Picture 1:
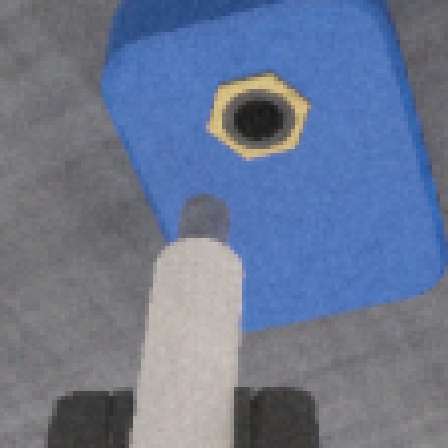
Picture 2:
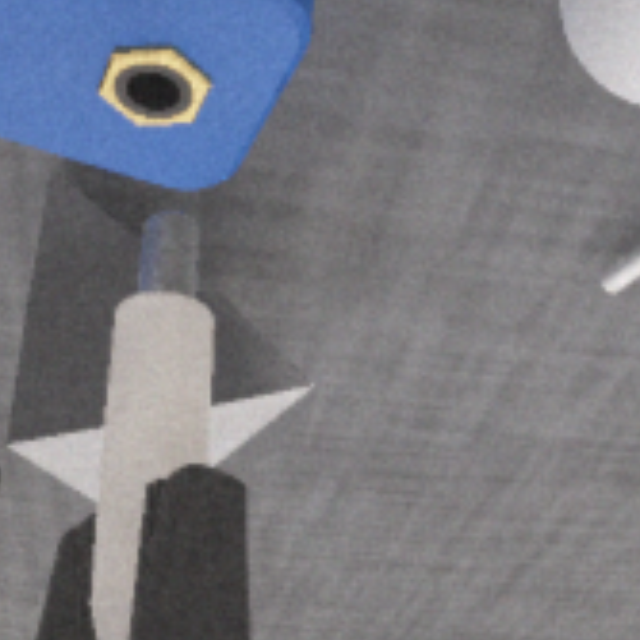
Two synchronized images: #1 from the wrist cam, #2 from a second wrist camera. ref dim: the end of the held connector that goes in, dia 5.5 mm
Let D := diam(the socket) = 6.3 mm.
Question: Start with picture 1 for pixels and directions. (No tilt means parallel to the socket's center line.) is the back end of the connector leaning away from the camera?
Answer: no
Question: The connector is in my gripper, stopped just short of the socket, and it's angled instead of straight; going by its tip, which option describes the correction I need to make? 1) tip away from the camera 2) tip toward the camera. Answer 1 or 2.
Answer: 2
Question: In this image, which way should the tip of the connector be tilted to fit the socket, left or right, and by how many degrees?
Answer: Left, 2.2 degrees
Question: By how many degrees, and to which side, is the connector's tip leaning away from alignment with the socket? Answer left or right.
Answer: 2.2 degrees, right
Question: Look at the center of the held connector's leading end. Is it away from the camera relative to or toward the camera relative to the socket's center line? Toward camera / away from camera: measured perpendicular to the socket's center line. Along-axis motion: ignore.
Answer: toward
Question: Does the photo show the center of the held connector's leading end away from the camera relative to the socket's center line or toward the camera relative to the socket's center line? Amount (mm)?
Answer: toward, 1.8 mm
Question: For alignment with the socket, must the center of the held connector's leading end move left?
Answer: no
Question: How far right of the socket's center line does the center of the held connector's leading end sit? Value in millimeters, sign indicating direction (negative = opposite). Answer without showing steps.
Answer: -6.1
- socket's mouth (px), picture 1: (258, 119)
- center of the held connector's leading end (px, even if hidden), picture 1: (205, 210)
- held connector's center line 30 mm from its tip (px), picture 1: (186, 403)
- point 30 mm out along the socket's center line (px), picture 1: (262, 280)
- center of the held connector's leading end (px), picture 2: (172, 222)
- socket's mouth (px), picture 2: (153, 91)
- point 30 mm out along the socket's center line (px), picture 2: (110, 323)
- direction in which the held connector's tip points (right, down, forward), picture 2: [-0.06, -0.75, 0.66]
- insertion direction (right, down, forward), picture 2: [0.00, -0.75, 0.66]
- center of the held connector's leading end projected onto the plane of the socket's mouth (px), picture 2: (197, 70)
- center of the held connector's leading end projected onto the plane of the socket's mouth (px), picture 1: (209, 107)
